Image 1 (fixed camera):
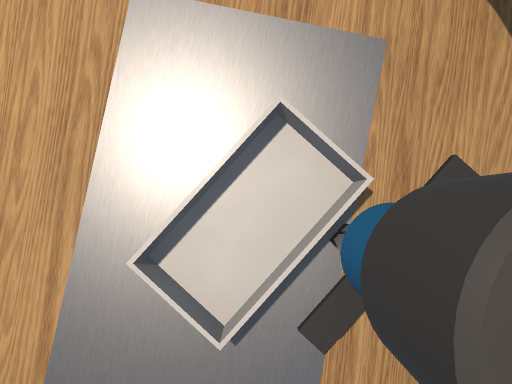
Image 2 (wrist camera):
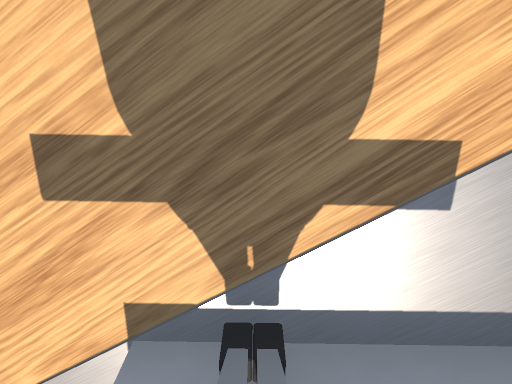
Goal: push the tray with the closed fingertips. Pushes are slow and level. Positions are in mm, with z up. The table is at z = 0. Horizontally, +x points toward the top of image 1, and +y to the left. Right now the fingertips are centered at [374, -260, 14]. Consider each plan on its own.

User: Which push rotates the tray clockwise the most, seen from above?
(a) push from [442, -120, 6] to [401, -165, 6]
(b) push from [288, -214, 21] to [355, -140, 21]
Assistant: (b)

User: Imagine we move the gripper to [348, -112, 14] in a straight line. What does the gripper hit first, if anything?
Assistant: The tray

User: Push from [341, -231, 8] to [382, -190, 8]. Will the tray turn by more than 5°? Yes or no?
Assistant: No

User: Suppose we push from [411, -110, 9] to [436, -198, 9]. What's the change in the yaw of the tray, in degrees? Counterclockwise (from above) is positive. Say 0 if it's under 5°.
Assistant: -17
